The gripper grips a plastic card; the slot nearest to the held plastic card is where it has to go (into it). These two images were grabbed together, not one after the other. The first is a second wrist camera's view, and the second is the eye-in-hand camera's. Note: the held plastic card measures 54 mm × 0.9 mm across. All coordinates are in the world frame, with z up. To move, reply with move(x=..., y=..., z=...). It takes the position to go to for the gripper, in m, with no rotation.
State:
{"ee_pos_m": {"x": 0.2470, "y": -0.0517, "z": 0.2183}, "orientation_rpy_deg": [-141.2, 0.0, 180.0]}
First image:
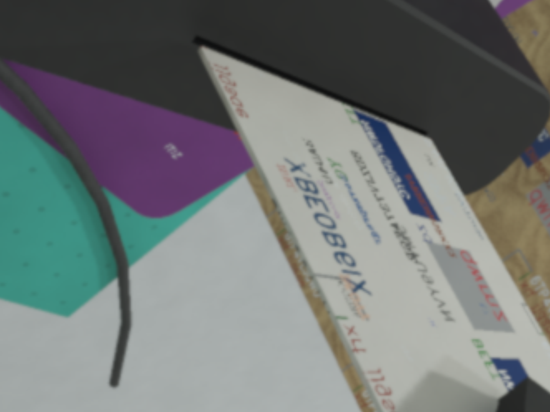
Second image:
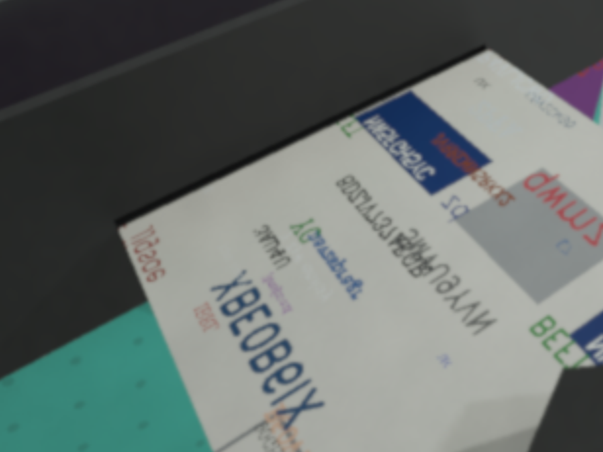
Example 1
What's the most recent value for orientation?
[-141.2, 0.0, 180.0]

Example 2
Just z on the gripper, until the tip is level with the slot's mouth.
move(x=0.2470, y=-0.0517, z=0.2166)
